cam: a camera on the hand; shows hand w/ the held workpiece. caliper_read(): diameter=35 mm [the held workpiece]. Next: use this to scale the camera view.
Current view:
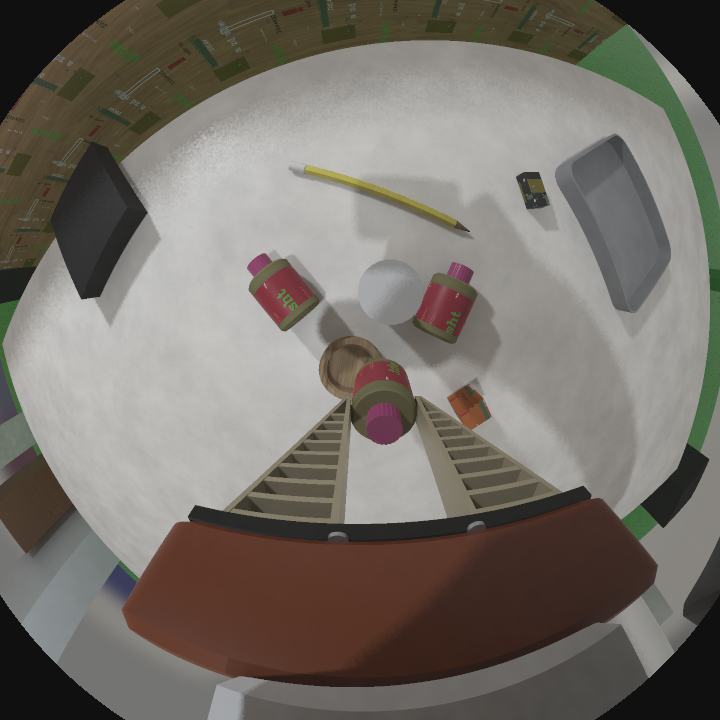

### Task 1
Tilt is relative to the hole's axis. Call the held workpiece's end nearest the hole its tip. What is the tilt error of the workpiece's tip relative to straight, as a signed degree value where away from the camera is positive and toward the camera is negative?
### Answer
-4°

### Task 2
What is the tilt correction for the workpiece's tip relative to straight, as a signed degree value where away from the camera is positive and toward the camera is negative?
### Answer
+4°

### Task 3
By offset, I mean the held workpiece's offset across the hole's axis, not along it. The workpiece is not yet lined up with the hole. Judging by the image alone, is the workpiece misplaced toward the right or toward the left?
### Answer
Toward the right

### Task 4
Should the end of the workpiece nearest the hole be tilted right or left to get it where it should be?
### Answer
left

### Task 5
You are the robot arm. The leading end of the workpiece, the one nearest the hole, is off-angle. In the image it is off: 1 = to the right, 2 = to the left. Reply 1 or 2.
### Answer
1

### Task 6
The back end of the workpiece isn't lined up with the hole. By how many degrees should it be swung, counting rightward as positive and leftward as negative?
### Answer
+2°
